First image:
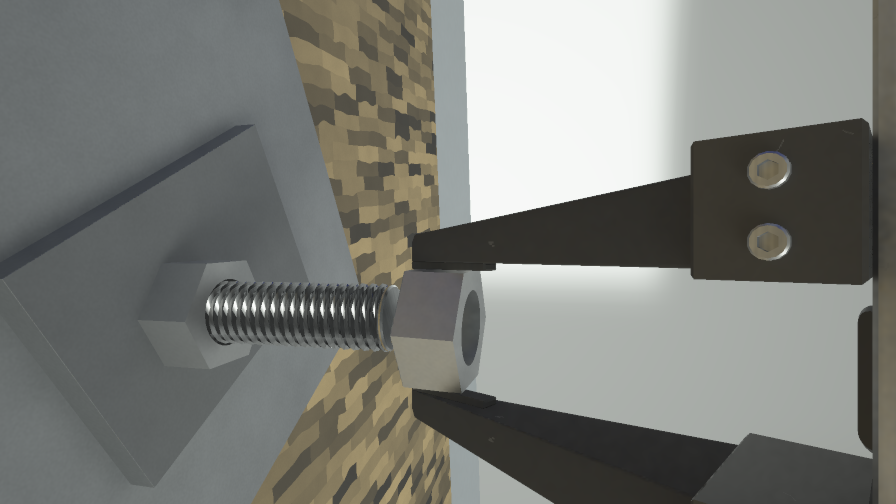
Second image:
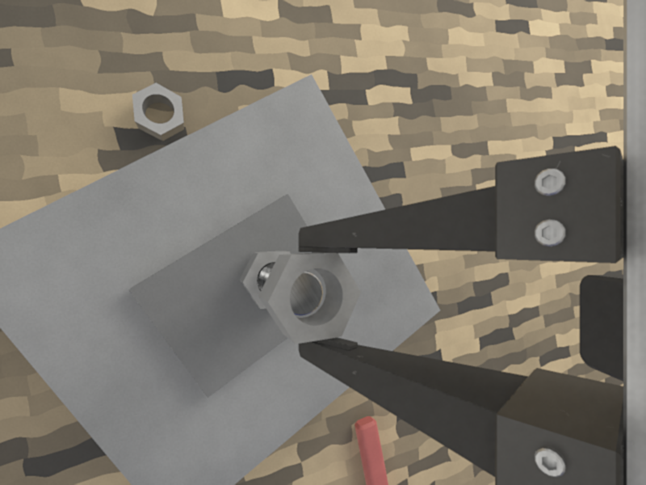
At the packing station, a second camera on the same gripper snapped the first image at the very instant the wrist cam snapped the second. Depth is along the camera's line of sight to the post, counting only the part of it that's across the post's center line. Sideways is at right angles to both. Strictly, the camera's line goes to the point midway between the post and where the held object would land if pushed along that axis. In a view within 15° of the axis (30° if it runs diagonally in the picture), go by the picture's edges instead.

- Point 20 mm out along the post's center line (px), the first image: [478, 320]
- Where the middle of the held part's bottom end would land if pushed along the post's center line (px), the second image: [298, 290]
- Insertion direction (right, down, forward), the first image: [-0.97, 0.00, 0.25]
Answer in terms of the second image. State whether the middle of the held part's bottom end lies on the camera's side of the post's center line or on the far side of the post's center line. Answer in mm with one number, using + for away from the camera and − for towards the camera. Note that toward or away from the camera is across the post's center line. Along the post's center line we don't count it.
-1.8
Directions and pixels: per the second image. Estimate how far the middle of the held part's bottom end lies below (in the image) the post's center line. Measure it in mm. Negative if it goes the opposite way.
-0.5
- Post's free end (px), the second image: [302, 293]
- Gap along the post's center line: 4.6 mm
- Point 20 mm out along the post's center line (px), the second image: [321, 303]
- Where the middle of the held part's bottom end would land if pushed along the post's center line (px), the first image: [396, 322]
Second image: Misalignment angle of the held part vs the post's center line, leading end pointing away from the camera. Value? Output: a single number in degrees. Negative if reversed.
-1.2
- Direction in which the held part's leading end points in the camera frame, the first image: [-0.96, -0.03, 0.29]
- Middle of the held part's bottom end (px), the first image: [414, 323]
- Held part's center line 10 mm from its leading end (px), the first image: [456, 326]
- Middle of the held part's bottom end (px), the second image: [302, 291]
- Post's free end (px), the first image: [394, 317]
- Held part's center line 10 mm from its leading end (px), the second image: [312, 295]
